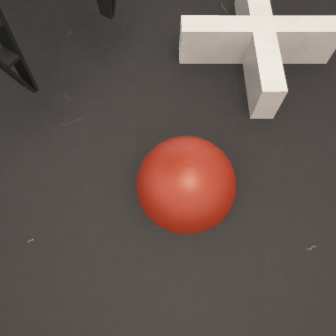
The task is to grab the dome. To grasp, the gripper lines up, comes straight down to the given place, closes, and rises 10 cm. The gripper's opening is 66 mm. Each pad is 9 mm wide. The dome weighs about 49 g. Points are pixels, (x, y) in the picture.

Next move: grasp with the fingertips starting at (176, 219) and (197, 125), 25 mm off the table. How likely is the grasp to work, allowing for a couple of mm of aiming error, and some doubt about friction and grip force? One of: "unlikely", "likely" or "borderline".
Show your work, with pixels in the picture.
Way in: clear.
The fingers overlap it by 9 mm from their tips.
They meet a corner or a slope.
That's too steep for friction to hold.
Answer: unlikely
